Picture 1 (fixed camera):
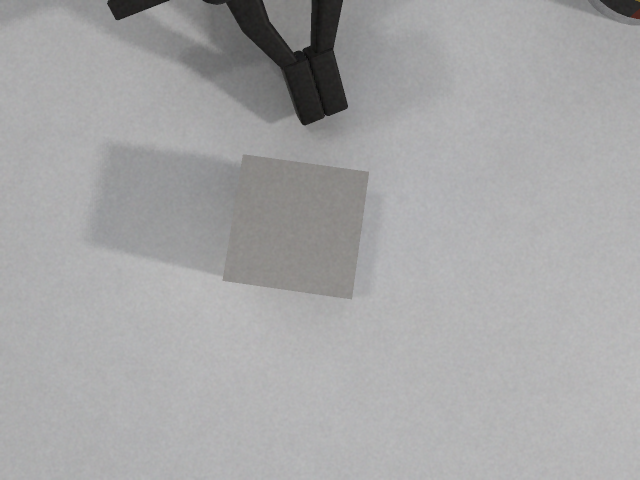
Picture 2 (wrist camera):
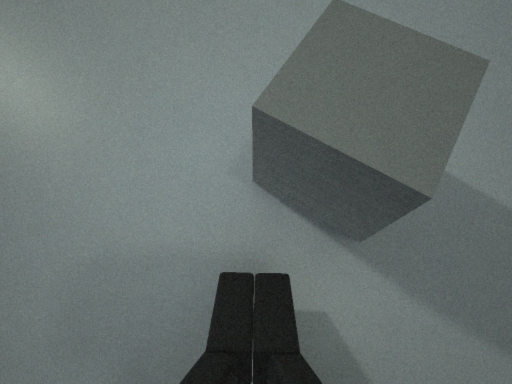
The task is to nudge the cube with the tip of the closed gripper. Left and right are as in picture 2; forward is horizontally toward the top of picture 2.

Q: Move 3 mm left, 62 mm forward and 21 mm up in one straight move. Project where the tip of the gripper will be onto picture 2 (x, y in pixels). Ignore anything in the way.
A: (243, 73)

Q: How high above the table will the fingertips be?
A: 28 mm

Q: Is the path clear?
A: No
